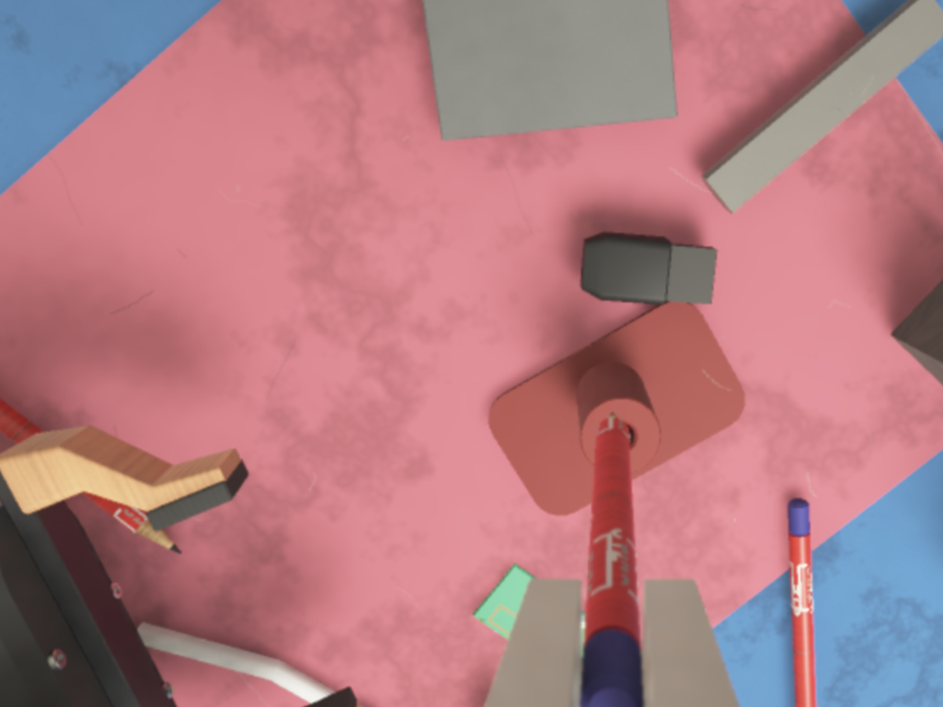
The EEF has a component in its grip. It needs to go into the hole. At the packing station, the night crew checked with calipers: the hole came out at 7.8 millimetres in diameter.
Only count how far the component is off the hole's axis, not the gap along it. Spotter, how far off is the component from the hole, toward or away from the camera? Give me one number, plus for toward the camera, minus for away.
+16 mm

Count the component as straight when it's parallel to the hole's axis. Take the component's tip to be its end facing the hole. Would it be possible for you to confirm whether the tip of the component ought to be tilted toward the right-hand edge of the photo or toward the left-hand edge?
It ought to be tilted toward the left-hand edge.

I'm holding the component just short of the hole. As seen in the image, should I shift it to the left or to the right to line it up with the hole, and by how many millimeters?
To the right, 1 mm

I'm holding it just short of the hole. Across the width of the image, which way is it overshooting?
To the left.

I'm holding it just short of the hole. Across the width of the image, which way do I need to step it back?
To the right.
